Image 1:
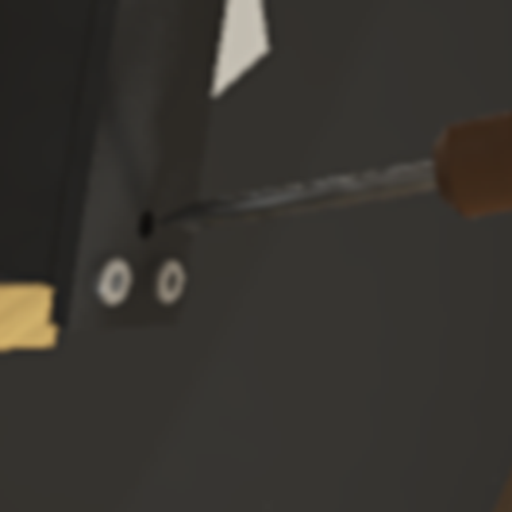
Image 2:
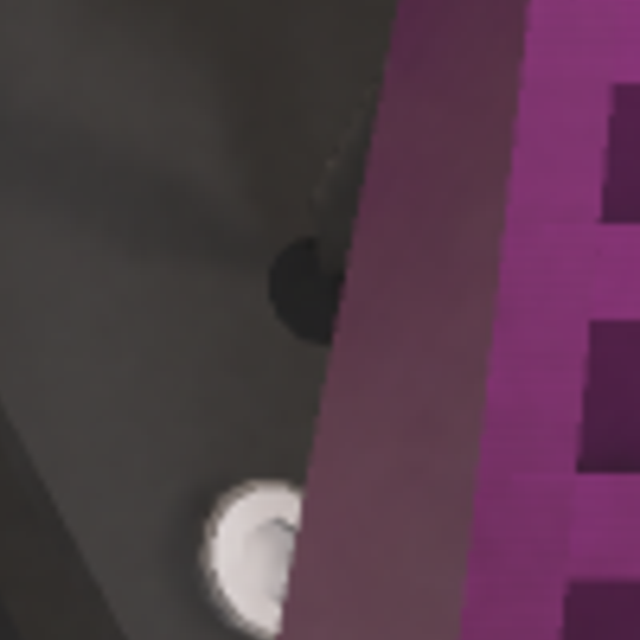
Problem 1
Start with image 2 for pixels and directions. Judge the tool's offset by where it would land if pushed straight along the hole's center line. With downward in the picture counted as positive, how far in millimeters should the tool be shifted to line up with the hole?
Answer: +1 mm

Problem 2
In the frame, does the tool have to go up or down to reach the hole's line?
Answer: It has to go down in the frame.

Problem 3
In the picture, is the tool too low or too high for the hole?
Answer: It's too high in the picture.

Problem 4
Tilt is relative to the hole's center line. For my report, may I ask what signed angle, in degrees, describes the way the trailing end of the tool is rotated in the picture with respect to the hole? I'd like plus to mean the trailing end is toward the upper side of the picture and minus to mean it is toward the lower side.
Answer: +18.1°

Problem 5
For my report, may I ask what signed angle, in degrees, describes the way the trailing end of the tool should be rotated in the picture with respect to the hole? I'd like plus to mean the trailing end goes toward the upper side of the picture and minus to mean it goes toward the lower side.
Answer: -18.1°

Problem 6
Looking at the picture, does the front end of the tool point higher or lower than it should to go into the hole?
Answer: lower
